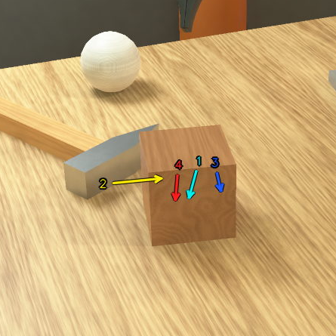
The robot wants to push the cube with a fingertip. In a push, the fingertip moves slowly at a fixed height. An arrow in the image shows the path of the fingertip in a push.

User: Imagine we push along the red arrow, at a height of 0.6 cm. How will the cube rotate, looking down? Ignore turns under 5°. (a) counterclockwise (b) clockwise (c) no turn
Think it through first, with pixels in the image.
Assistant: The push goes from (177, 175) to (175, 199).
In the image, it goes mostly down.
The center of mass is at (186, 184). Projected to the push's height, it's at (187, 212).
The push's line passes left of the center of mass.
Pushing down, left of the center of mass, turns it counterclockwise.
Answer: a
